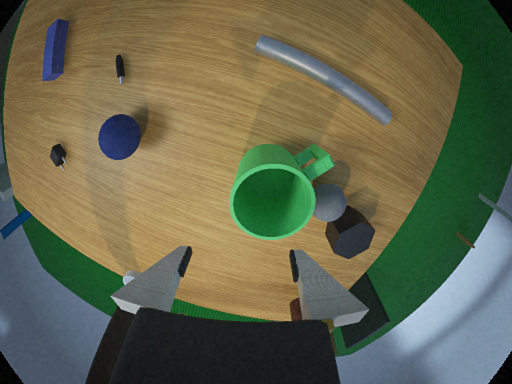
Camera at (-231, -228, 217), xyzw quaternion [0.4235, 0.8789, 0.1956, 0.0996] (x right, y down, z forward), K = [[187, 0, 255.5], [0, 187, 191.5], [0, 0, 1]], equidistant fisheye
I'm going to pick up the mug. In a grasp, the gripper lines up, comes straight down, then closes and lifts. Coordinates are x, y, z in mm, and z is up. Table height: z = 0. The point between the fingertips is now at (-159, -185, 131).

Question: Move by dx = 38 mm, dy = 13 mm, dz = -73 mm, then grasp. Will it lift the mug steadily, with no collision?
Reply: No

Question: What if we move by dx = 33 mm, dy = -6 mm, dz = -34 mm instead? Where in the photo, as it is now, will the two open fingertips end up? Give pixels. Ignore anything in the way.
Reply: (181, 240) and (251, 244)

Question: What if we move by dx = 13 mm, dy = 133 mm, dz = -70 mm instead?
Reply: (300, 266) and (345, 262)

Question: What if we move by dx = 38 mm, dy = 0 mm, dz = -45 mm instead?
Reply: (188, 238) and (253, 241)

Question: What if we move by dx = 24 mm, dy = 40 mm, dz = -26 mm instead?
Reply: (227, 266) and (297, 267)
